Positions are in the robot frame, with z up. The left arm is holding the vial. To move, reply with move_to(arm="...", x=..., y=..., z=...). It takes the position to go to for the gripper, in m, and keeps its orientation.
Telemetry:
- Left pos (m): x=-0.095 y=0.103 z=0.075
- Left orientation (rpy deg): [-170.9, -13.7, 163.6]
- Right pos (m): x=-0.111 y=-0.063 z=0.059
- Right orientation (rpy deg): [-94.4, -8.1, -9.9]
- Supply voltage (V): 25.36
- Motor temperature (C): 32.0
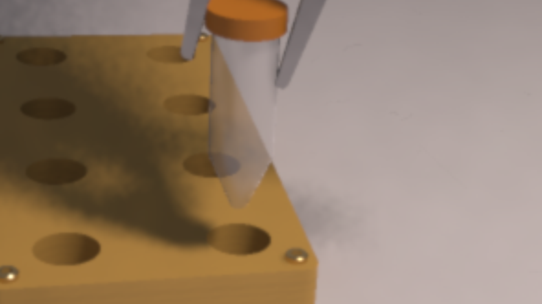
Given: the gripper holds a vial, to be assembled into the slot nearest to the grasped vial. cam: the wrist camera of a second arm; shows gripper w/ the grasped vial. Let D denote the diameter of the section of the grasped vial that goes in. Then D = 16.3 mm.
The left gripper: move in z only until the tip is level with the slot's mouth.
move_to(arm="left", x=-0.095, y=0.103, z=0.062)
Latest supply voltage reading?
25.36 V
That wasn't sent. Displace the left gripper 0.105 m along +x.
move_to(arm="left", x=0.010, y=0.103, z=0.075)
